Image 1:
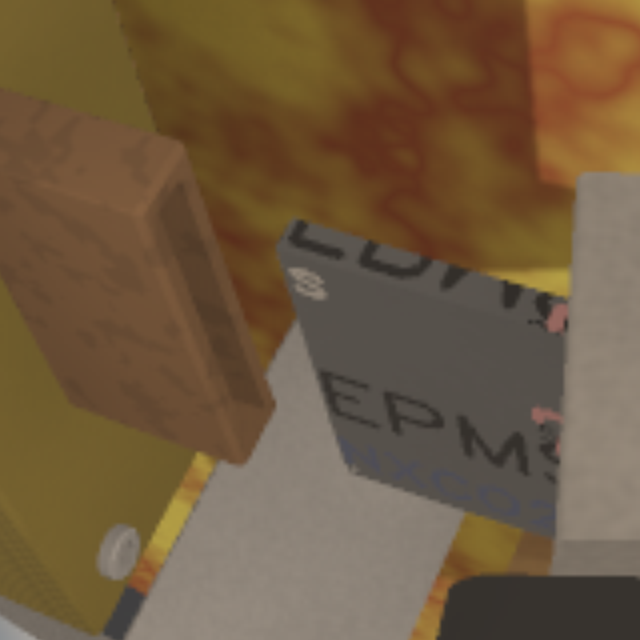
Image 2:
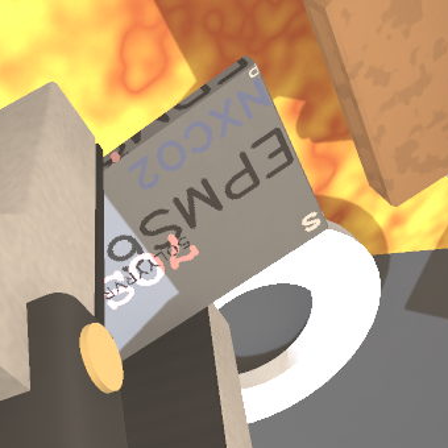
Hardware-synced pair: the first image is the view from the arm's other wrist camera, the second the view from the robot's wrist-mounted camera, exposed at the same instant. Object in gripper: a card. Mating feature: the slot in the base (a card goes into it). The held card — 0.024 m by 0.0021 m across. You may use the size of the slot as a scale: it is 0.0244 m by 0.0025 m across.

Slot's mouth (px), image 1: [217, 322]
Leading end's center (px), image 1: [319, 356]
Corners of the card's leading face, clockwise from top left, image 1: [290, 216], [357, 443], [344, 470], [272, 247]
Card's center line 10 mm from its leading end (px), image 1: [478, 407]
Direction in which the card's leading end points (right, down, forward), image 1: [-0.95, -0.25, 0.18]
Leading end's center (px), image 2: [292, 149]
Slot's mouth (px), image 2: [350, 110]
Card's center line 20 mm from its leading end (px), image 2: [133, 256]
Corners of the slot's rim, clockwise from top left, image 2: [308, 6], [322, 14], [384, 194], [372, 184]
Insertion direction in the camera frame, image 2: [0.82, -0.55, -0.18]
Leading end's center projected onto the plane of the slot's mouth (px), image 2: [350, 110]
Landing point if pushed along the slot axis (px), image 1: [217, 323]
